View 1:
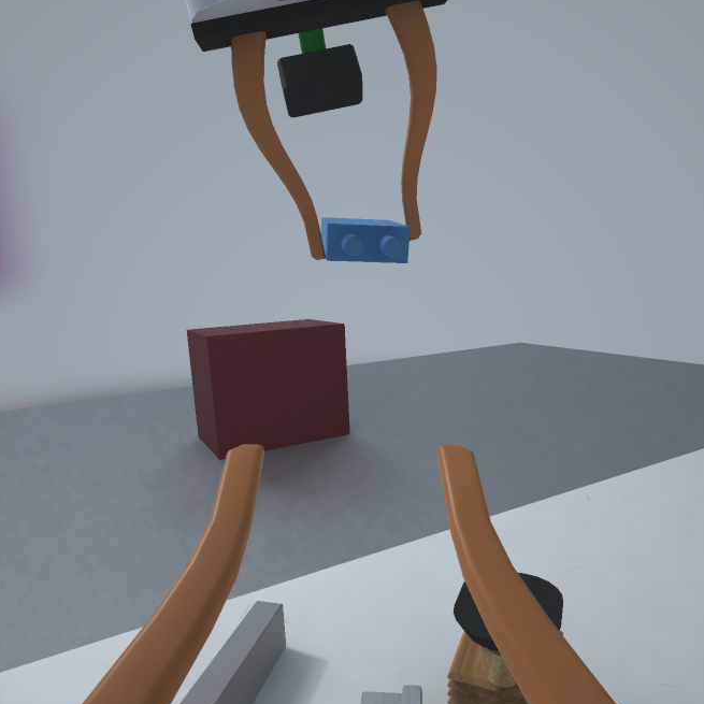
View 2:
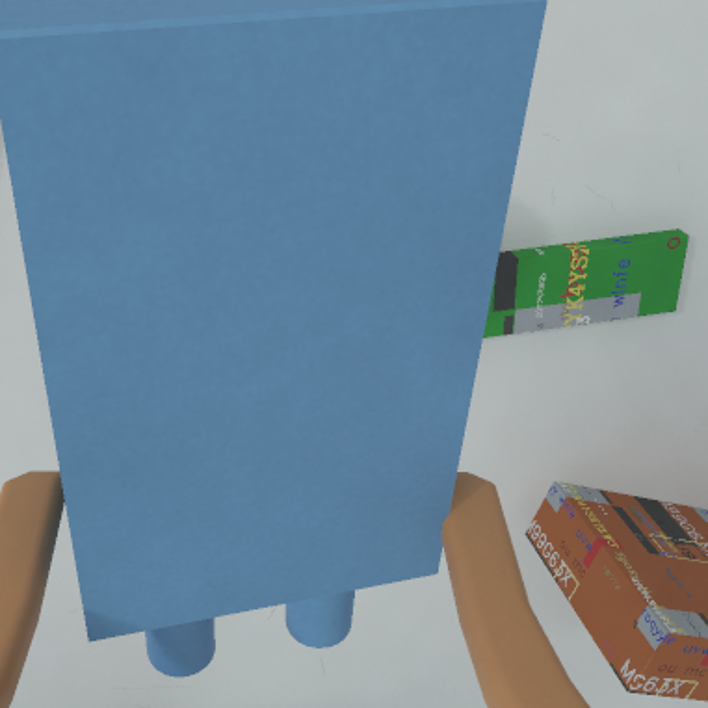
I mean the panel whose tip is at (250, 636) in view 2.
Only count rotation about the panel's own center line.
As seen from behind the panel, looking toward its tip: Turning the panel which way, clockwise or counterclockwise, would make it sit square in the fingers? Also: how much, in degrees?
Clockwise, 14°

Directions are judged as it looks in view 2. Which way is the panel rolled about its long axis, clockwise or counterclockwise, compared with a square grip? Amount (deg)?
Counterclockwise, 14°

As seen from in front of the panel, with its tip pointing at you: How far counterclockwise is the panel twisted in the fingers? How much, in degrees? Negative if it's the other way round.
-14
